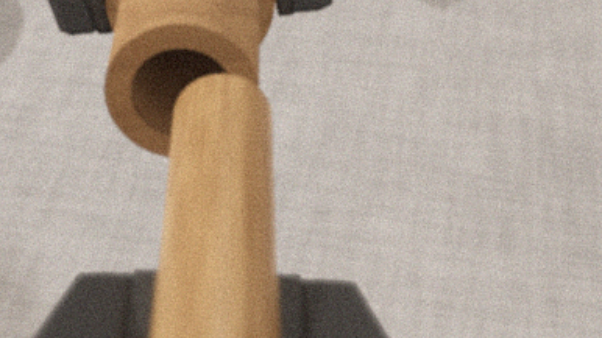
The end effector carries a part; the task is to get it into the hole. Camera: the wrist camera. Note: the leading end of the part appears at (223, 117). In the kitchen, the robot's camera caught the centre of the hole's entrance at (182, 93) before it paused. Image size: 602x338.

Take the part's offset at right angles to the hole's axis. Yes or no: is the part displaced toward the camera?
Yes

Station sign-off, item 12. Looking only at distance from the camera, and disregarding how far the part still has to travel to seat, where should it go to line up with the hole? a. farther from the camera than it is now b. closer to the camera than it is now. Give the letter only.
a

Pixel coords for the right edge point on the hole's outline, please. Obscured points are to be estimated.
(233, 97)

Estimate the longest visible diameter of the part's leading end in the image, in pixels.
98

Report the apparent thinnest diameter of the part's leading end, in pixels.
83

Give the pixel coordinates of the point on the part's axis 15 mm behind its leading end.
(219, 233)

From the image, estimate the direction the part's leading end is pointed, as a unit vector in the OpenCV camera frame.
[0.00, -0.54, 0.84]

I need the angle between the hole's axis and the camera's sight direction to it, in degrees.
30

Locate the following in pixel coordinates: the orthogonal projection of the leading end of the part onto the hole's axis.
(179, 126)

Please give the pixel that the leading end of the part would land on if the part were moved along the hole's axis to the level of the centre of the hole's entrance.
(224, 85)
